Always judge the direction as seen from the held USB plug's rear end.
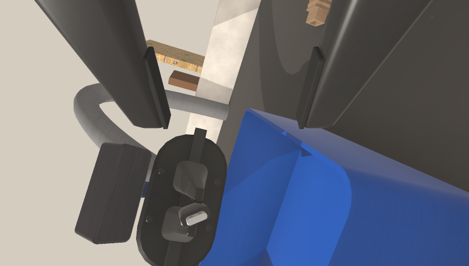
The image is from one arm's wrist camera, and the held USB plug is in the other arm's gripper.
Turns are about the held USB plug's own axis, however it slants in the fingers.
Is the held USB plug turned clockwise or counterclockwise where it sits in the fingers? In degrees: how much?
31 deg clockwise
